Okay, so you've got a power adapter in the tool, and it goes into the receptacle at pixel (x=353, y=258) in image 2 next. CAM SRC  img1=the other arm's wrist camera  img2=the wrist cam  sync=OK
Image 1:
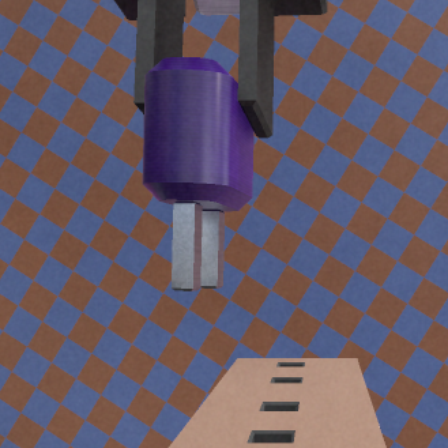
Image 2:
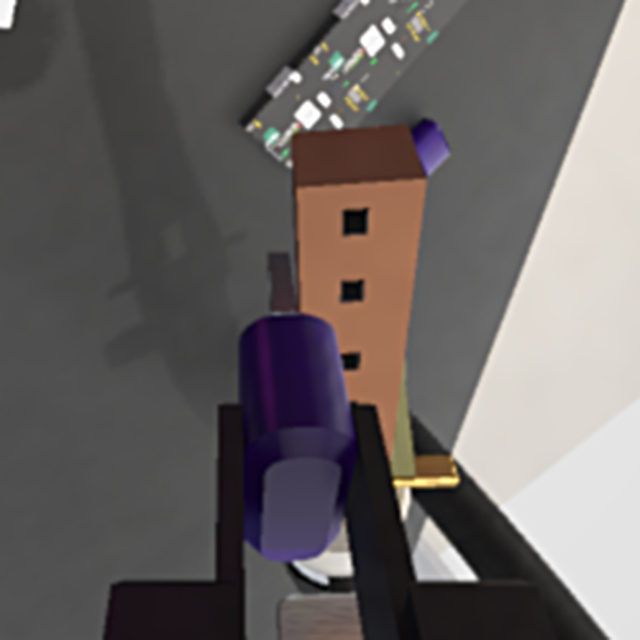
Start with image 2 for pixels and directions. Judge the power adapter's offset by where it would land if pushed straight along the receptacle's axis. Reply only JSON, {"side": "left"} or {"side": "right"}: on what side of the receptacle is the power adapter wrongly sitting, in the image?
{"side": "left"}
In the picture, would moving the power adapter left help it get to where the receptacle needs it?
No
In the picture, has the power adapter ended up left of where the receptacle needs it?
Yes
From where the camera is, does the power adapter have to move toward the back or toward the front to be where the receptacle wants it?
back
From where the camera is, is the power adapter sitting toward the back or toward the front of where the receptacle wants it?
front
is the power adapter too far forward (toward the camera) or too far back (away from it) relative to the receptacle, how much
too far forward, 7 mm
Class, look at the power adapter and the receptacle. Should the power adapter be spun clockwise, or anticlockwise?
anticlockwise
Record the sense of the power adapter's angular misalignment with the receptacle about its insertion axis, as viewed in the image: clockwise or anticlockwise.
clockwise
